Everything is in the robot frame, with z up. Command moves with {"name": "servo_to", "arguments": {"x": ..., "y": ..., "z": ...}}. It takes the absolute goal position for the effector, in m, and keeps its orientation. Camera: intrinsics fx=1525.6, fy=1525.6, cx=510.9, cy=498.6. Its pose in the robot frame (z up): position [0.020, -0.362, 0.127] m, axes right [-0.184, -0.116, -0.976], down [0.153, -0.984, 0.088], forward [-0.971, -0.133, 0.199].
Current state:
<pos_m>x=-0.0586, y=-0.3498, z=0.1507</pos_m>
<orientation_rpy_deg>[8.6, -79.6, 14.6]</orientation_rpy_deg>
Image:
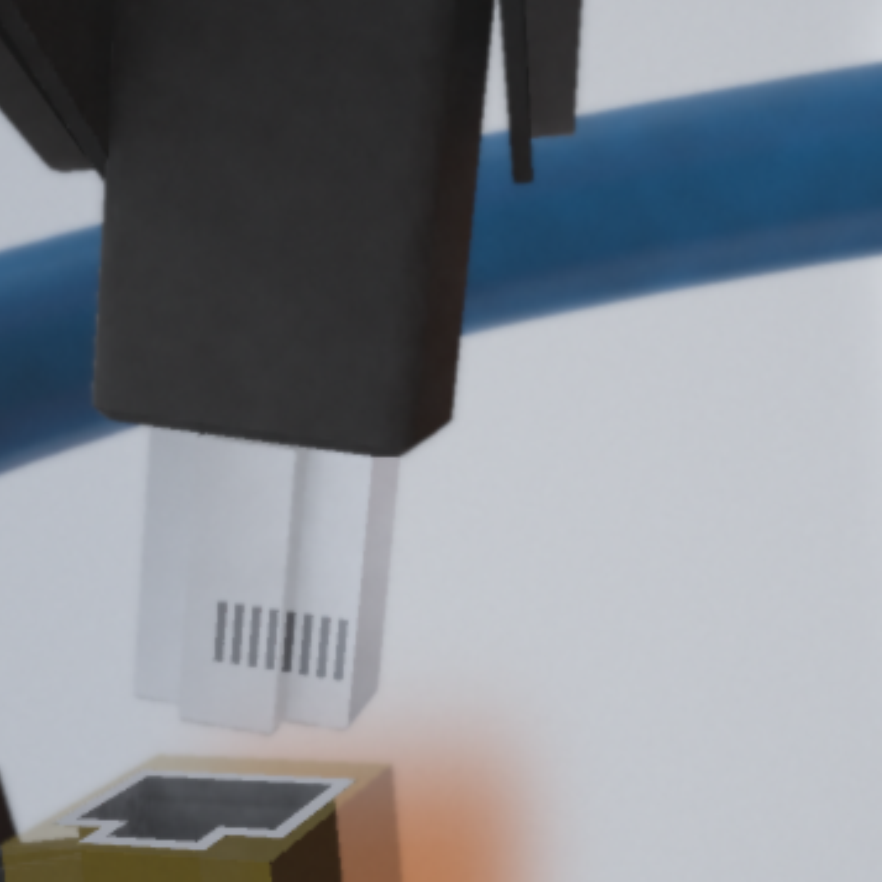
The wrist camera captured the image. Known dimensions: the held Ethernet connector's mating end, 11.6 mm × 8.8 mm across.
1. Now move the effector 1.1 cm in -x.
{"name": "servo_to", "arguments": {"x": -0.0696, "y": -0.3498, "z": 0.1507}}
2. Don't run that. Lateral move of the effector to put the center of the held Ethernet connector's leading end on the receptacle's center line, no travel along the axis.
{"name": "servo_to", "arguments": {"x": -0.0597, "y": -0.3496, "z": 0.1547}}
